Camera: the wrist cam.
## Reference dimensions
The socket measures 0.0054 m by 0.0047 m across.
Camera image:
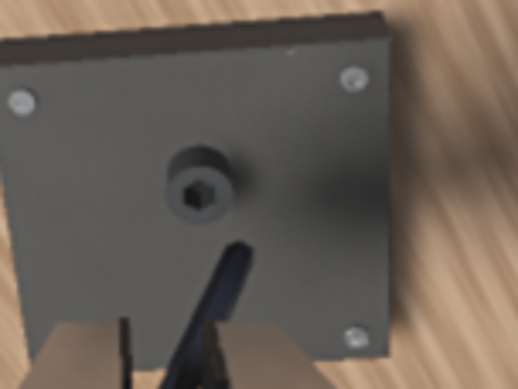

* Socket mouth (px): (199, 196)
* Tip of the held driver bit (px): (240, 253)
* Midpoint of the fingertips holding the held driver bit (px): (165, 374)
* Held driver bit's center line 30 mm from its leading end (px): (195, 351)
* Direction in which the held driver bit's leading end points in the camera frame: [0.26, -0.39, 0.88]
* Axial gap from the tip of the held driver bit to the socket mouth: 15.1 mm
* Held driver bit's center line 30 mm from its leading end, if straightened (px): (249, 385)
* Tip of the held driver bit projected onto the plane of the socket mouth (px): (236, 199)

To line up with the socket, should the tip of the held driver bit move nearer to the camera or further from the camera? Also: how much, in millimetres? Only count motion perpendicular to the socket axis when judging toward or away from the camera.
Nearer, 0.9 mm

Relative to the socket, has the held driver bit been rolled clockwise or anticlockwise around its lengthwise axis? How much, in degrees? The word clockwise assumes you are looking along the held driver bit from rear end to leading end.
Unclear from this view: probably between 28° clockwise and 1° anticlockwise. I'd look again from closer, or from another side.

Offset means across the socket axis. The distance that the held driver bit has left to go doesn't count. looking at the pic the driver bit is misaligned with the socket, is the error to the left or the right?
to the right

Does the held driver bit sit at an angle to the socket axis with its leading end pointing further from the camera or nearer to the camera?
Further

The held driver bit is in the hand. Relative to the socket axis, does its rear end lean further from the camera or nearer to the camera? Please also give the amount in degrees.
Nearer, 9°

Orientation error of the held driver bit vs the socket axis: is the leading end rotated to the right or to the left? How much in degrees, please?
Right, 12°
